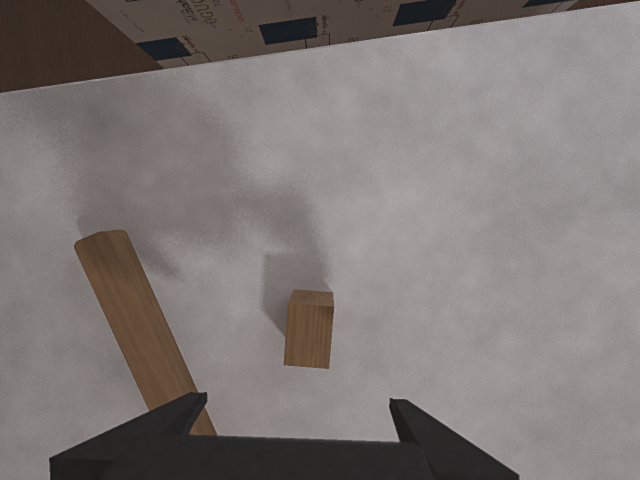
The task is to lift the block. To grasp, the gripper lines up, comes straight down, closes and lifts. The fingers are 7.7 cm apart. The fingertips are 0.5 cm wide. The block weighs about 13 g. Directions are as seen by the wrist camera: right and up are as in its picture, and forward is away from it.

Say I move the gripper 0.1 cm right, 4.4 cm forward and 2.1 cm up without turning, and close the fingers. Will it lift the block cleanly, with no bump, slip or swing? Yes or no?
Yes

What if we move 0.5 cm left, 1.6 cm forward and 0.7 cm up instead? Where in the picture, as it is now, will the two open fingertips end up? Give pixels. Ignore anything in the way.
(207, 366) and (370, 371)

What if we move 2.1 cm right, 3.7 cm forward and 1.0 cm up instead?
(269, 345) and (414, 350)

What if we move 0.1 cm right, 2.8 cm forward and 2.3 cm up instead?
(227, 326) and (379, 331)

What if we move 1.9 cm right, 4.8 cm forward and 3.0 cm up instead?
(269, 304) and (406, 308)

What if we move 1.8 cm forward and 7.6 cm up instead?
(219, 219) and (381, 223)

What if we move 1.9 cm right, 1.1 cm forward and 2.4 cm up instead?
(257, 333) and (426, 338)

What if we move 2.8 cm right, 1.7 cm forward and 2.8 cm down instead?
(277, 438) and (439, 443)
